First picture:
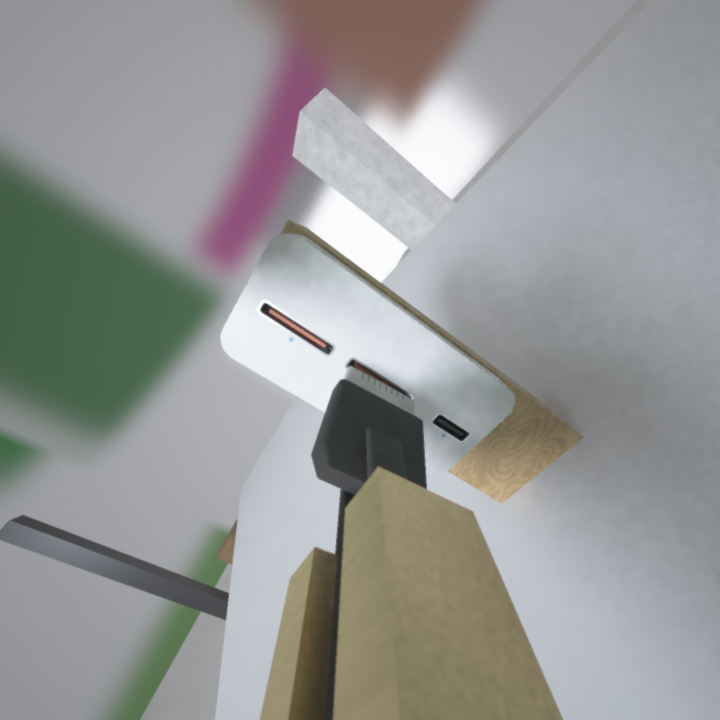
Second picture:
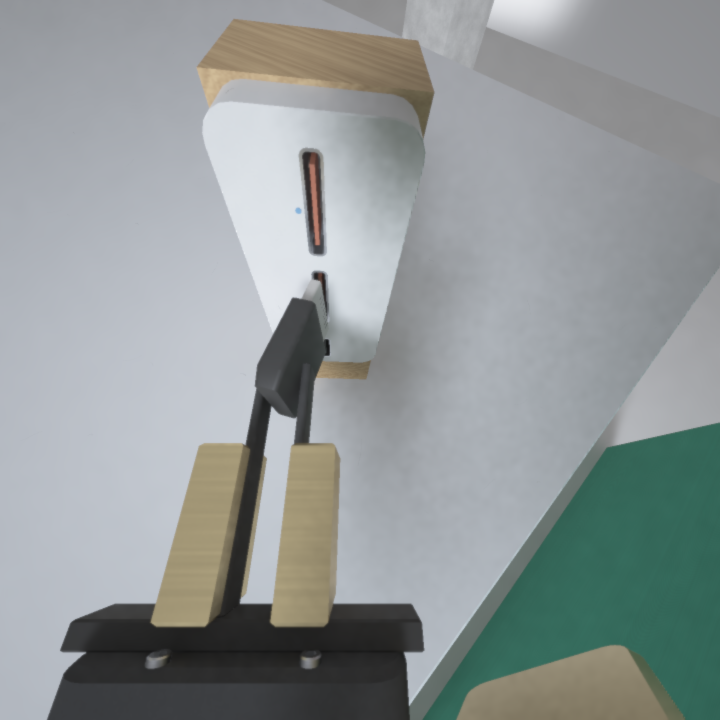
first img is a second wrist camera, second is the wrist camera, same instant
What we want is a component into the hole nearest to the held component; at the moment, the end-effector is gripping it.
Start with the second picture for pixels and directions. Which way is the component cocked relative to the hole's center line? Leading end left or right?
Right
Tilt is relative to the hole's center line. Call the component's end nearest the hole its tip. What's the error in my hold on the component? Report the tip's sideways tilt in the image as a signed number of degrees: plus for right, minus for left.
15°
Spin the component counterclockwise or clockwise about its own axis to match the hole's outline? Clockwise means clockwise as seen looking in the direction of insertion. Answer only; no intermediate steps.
Clockwise
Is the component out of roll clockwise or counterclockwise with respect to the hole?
Counterclockwise
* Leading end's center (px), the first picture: [380, 386]
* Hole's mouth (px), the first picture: [380, 382]
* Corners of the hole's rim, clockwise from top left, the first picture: [352, 358], [412, 397], [406, 405], [345, 366]
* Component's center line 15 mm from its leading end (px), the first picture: [377, 411]
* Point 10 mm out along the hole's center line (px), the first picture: [381, 393]
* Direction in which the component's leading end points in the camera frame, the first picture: [0.14, -0.57, 0.81]
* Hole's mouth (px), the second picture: [321, 300]
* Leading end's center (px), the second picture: [320, 307]
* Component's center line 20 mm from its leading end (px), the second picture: [304, 343]
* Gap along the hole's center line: 4.1 mm
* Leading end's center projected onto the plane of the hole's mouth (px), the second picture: [321, 300]
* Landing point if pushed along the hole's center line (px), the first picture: [380, 382]
